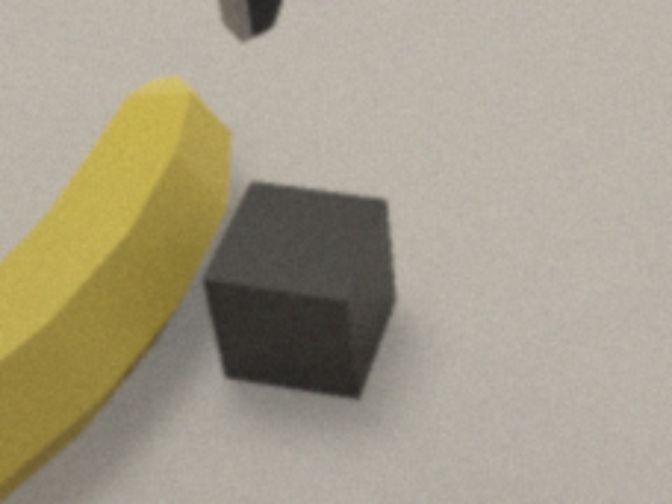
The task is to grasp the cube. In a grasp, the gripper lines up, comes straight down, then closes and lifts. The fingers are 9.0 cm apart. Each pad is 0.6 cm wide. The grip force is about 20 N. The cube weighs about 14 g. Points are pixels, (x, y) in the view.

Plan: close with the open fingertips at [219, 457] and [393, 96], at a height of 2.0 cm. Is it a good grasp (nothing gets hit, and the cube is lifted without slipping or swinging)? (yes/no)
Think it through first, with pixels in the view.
Way in: clear.
The fingers overlap it by 0.5 cm from their tips.
Width at the pads: 2.4 cm
Once gripped, the pads press on it head-on.
Weight: about 14 g
Center of mass: [305, 289], 0.3 cm horizontally from the middle of where it's gripped
The pads can hold that.
Answer: yes
